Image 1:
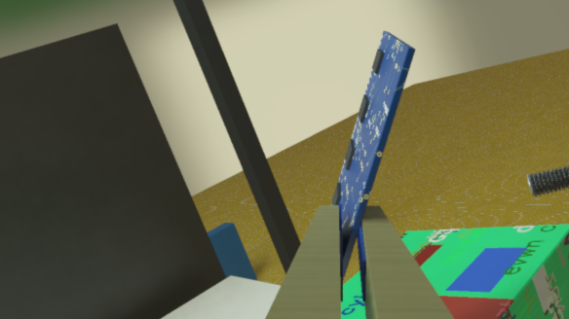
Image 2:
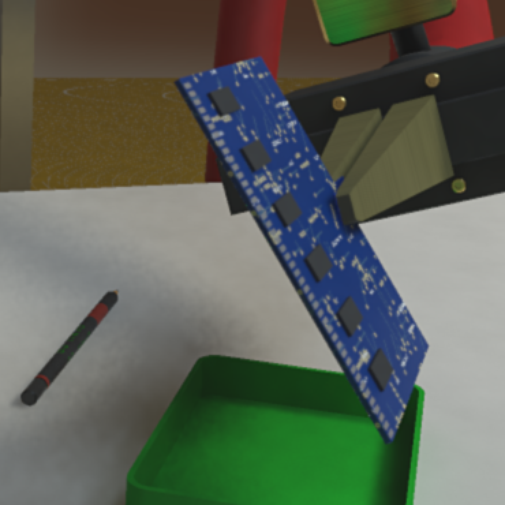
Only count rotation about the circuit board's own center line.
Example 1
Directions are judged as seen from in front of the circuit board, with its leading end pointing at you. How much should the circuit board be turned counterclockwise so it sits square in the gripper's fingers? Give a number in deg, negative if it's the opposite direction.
-16

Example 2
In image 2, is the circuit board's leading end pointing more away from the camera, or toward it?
Toward

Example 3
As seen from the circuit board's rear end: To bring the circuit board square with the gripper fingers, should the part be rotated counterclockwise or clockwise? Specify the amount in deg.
16° counterclockwise

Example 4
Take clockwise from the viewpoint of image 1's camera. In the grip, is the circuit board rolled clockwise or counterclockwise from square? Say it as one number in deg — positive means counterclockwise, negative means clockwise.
-16
